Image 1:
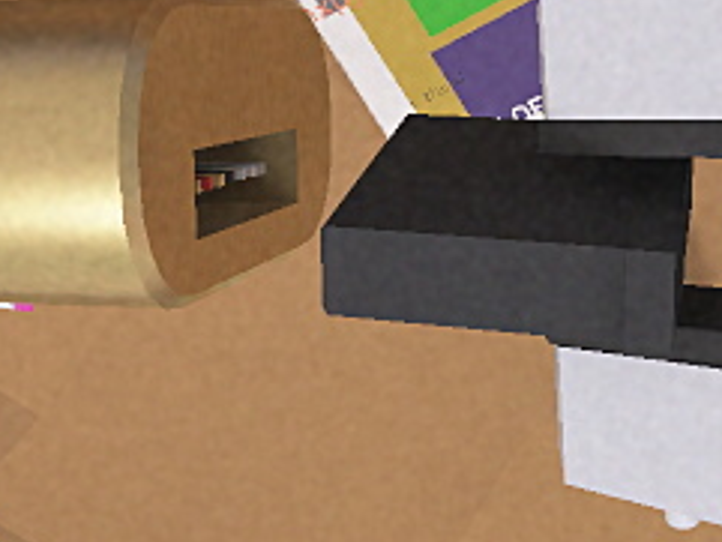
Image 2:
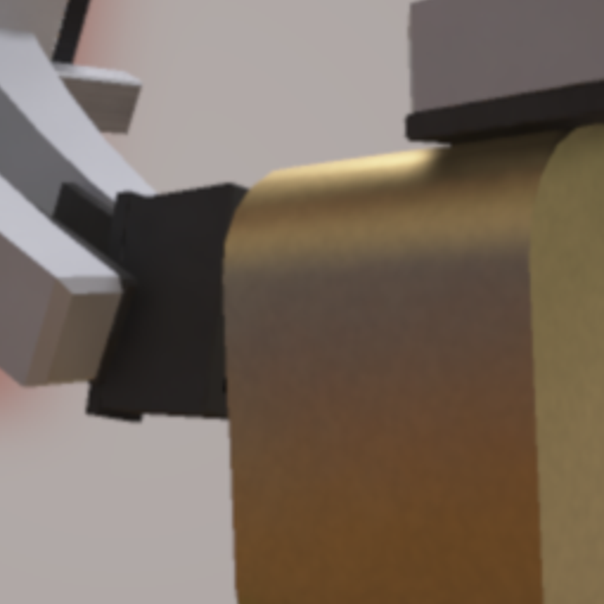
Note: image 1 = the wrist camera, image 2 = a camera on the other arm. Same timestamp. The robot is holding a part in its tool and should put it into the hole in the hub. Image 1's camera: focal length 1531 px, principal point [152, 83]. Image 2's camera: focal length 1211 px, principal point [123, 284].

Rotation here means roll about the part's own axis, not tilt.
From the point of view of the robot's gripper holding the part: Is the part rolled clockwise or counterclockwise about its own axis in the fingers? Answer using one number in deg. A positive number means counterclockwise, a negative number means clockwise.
+13.1

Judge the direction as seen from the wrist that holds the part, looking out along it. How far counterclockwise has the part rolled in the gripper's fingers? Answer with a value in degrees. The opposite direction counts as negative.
+13.1

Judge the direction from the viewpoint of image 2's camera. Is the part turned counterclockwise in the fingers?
no

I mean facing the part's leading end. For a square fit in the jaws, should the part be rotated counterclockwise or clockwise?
counterclockwise
